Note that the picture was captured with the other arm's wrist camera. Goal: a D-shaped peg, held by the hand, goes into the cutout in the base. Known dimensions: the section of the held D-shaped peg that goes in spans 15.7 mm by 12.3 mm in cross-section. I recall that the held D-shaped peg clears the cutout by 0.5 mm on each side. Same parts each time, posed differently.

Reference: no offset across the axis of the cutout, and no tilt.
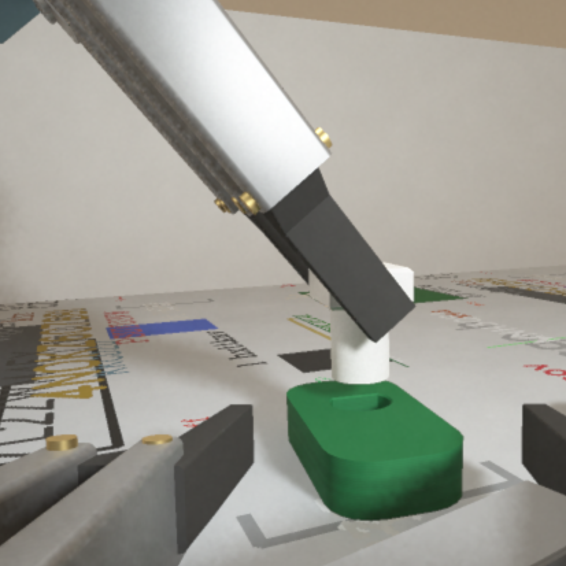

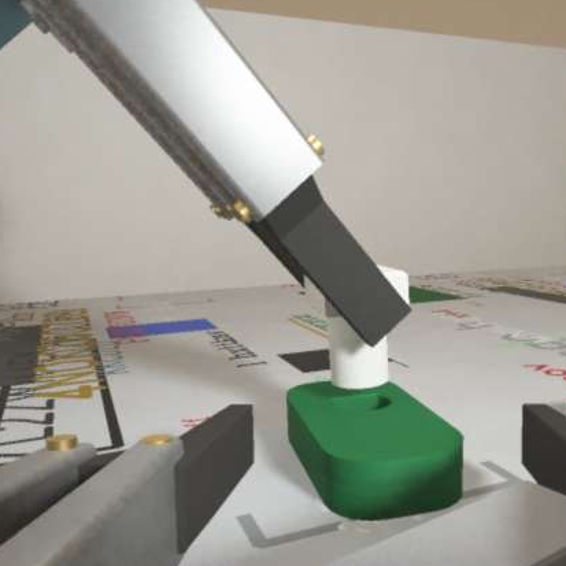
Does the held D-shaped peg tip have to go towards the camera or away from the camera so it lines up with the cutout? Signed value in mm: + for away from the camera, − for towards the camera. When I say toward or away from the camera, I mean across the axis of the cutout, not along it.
-0.4
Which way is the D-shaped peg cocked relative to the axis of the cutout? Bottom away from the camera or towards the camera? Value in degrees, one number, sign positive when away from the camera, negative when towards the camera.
1
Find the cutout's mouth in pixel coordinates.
(360, 400)
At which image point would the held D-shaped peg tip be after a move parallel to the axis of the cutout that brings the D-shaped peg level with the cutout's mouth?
(360, 400)
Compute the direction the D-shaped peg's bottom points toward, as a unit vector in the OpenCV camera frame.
[0.06, 0.97, 0.24]

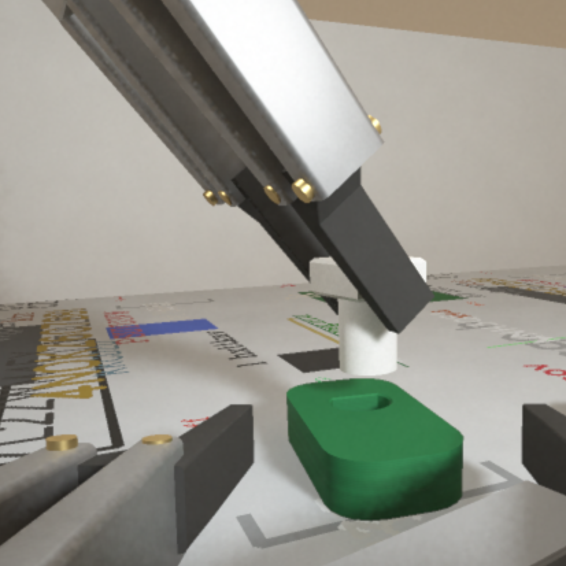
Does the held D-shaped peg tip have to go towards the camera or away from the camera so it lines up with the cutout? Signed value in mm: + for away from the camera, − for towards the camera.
-0.8
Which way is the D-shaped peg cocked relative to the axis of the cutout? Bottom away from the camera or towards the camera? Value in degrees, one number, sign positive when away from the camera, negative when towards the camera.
0
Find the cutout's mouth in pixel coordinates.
(360, 400)
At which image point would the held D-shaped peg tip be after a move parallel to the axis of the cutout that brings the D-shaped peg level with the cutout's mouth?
(368, 399)
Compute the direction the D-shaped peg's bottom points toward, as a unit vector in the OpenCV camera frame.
[0.02, 0.97, 0.23]

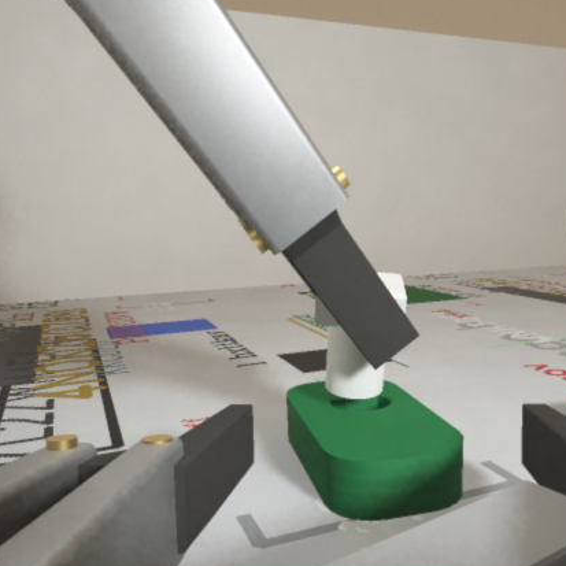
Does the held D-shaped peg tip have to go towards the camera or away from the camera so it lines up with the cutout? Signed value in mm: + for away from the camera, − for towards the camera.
0.6
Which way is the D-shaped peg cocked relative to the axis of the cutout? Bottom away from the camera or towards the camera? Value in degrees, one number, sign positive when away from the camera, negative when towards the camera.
8
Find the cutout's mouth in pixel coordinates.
(360, 400)
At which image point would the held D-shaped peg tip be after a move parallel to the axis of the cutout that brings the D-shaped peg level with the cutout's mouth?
(354, 401)
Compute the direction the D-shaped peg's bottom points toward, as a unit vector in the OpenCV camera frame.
[-0.07, 0.93, 0.35]

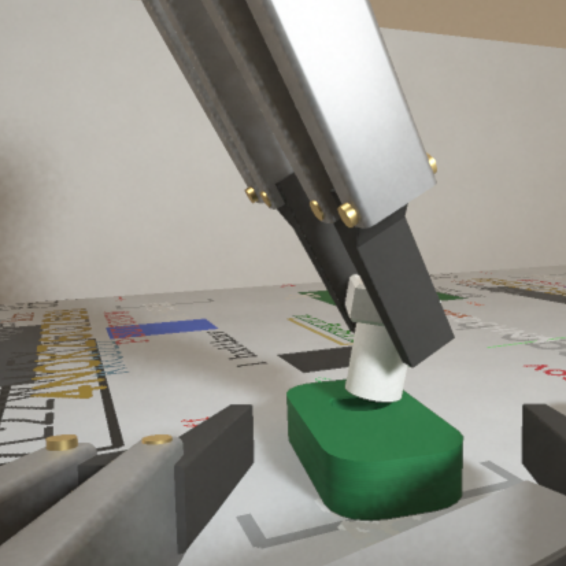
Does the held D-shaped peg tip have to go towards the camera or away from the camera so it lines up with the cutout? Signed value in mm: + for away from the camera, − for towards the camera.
-0.3
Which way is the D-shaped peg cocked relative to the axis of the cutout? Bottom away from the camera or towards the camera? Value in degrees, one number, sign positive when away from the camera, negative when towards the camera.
0
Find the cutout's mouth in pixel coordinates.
(360, 400)
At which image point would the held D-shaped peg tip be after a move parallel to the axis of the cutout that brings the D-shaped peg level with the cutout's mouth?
(373, 400)
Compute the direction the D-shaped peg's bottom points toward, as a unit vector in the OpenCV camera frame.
[-0.17, 0.96, 0.22]
